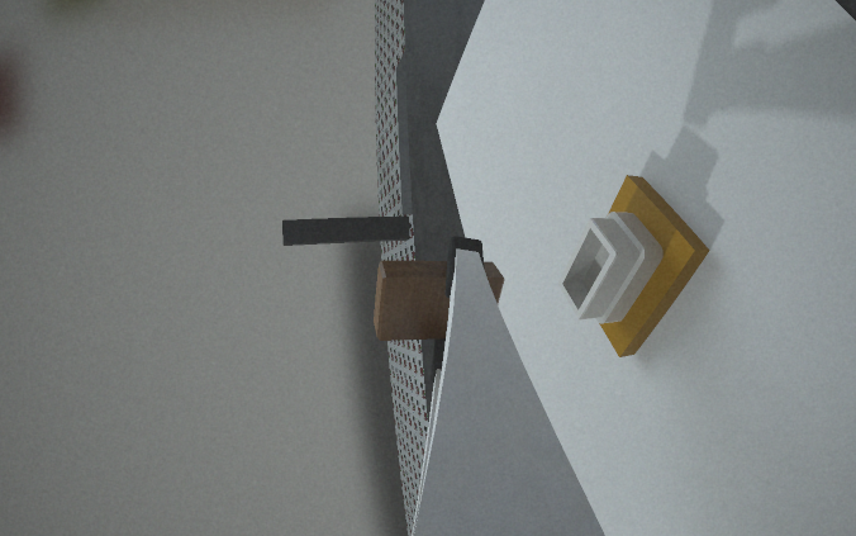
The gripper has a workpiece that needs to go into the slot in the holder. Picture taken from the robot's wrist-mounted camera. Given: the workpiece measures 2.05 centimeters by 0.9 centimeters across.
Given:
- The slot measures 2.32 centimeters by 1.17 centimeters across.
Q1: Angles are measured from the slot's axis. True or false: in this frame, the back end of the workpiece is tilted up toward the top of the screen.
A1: True
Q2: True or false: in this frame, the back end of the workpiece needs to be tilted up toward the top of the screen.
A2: False
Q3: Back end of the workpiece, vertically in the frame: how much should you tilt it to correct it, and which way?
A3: 3°, down
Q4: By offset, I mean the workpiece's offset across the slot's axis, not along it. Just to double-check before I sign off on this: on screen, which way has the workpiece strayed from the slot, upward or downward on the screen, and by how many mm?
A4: Downward, 7.0 mm
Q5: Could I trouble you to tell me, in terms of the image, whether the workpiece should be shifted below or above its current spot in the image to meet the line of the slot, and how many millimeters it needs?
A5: Above, 7.0 mm
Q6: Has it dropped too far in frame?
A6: Yes
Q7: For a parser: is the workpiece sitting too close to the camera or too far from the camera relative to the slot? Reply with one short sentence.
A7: It is too far from the camera.
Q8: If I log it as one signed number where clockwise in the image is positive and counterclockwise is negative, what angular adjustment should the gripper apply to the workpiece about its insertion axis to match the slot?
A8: 13°
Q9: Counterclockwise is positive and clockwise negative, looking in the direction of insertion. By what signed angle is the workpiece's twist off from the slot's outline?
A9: +13°
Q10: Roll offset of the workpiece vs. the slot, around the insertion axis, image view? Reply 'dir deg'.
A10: ccw 13
